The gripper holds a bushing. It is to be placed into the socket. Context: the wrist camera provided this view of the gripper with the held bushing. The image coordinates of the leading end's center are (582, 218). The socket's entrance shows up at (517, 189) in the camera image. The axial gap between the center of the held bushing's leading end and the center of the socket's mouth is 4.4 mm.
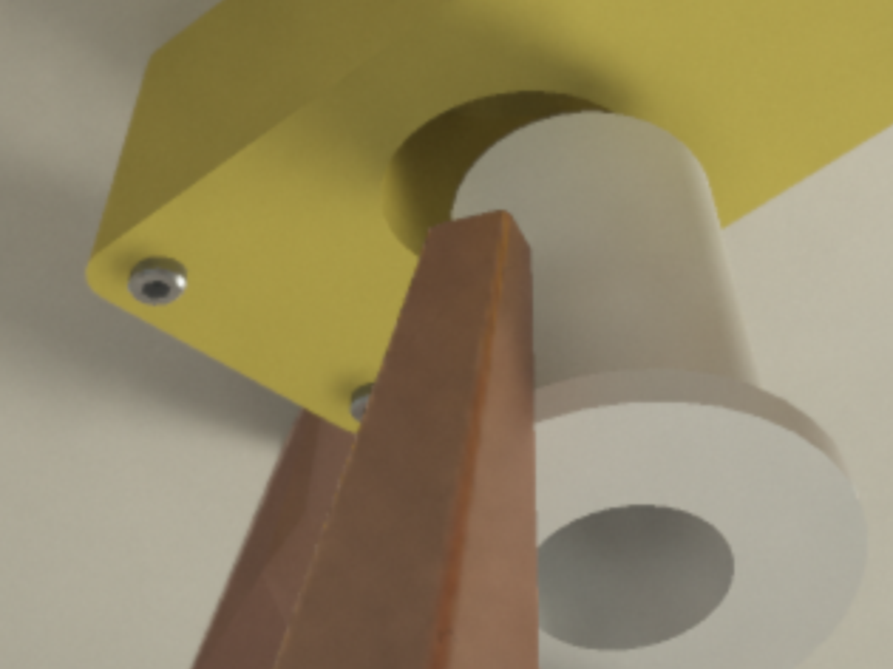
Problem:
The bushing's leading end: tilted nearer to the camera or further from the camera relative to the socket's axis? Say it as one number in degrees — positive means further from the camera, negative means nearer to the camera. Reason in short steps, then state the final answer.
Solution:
Leading end at (582, 218)
20 mm back along its center line: (612, 457)
If it were straight, that would be at (620, 481)
The difference has a component of 22.1 px nearer to the camera
At about 8.48 px/mm, that's 22.1 / 8.48 = 2.6 mm
Its rear end leans asin(2.6 / 20) = 7° that way, so its leading end points further from the camera
So: 7
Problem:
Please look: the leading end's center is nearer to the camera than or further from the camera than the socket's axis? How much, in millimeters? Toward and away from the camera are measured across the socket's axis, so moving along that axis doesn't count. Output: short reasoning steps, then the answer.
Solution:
Leading end at (582, 218), socket at (517, 189)
Gap along the axis ≈ 4.4 mm
Pushed straight in, it lands at (576, 173)
Its miss has a component of 7.7 px nearer to the camera
Scale that way ≈ 7.94 px/mm
Offset = 7.7 / 7.94 = 1.0 mm
So: 1.0 mm nearer
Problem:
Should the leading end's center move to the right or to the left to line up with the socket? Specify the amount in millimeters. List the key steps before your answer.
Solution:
Leading end at (582, 218), socket at (517, 189)
Gap along the axis ≈ 4.4 mm
Pushed straight in, it lands at (576, 173)
Its miss has a component of 60.5 px to the right
Scale that way ≈ 11.66 px/mm
Offset = 60.5 / 11.66 = 5.2 mm
So: 5.2 mm left
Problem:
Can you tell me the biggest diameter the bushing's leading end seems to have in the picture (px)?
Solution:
261
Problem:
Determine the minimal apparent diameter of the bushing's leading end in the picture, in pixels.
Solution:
201
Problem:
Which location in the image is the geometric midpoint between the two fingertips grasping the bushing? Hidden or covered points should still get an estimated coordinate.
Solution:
(563, 365)
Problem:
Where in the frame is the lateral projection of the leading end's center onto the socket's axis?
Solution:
(521, 235)
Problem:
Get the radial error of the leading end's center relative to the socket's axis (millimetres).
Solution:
5.3
